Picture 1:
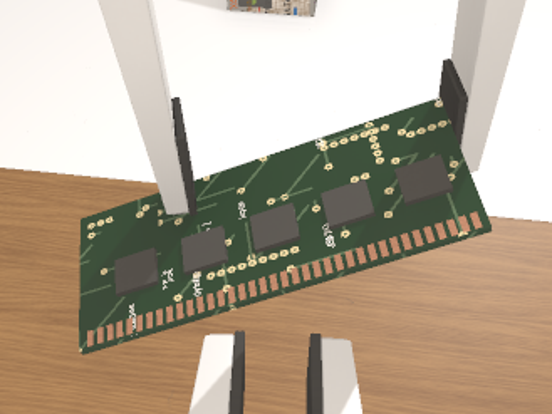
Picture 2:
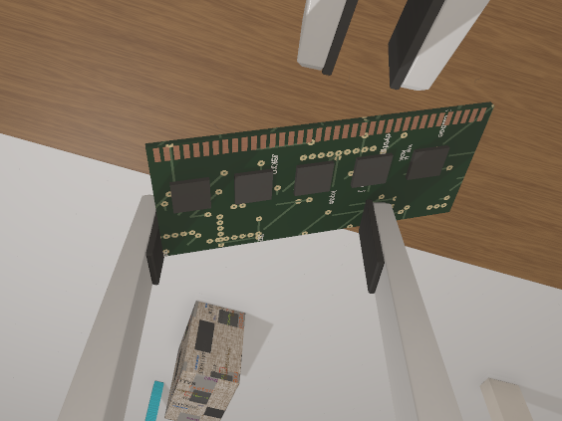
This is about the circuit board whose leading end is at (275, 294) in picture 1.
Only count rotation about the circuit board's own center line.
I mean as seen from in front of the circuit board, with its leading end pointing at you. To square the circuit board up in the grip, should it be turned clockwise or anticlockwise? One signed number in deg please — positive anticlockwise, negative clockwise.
-14
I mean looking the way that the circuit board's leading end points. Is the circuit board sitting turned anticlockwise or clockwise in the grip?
clockwise
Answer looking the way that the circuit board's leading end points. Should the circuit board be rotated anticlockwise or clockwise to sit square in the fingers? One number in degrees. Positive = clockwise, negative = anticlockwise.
-14
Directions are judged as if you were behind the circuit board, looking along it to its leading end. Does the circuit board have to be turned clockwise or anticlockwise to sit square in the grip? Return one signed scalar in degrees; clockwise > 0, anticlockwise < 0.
-14
